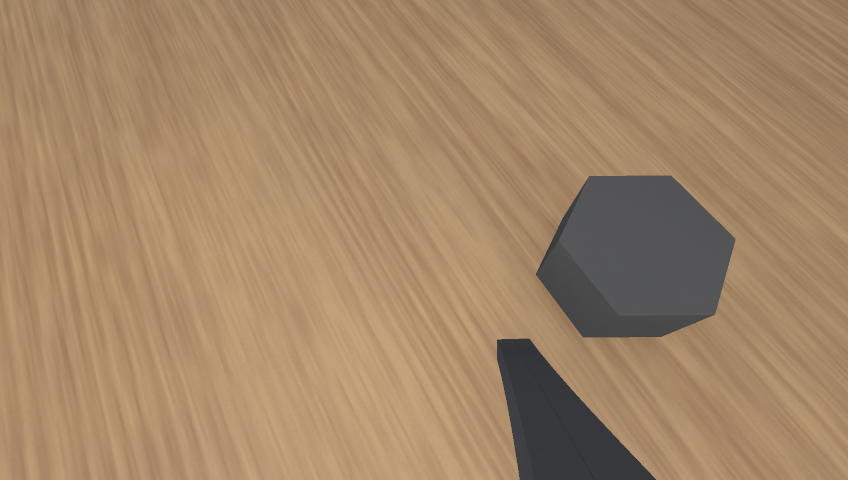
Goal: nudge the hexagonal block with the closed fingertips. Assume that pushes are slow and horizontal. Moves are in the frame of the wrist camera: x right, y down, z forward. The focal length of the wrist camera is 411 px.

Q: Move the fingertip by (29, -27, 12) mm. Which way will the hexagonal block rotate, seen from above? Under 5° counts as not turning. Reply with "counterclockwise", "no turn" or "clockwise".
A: clockwise
